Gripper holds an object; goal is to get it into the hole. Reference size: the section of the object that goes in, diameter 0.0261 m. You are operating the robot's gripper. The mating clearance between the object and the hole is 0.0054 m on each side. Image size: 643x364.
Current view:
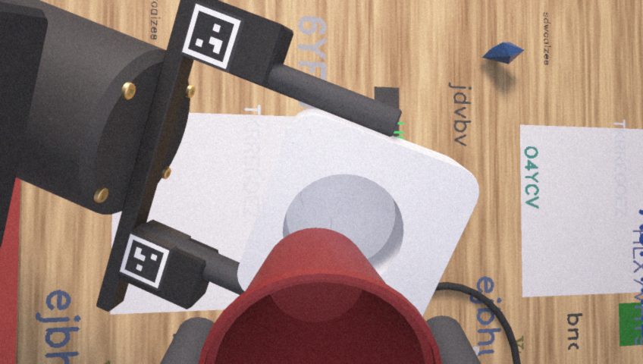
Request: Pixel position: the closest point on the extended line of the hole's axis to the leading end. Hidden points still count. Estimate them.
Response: x=348, y=271
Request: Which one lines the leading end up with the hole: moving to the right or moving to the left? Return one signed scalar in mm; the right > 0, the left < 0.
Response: +8.3
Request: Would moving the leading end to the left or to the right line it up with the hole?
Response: right
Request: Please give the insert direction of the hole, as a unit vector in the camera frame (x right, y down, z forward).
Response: [-0.01, -0.25, 0.97]
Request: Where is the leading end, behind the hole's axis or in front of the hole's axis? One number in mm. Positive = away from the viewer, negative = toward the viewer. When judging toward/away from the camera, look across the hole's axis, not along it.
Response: +0.8
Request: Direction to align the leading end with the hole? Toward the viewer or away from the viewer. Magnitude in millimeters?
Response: toward, 0.8 mm
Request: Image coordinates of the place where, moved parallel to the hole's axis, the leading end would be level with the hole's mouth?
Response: x=316, y=237
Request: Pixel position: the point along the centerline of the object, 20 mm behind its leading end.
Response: x=317, y=320
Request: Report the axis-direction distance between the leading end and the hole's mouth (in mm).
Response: 26.9 mm
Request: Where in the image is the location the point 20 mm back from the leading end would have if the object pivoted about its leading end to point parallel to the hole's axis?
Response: x=314, y=320
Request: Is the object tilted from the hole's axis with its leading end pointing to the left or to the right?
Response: left
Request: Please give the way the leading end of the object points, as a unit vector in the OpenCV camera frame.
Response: [-0.03, -0.26, 0.97]
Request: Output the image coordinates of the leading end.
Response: x=315, y=276
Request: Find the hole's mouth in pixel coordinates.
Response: x=343, y=232
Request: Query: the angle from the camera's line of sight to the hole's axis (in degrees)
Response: 21 degrees
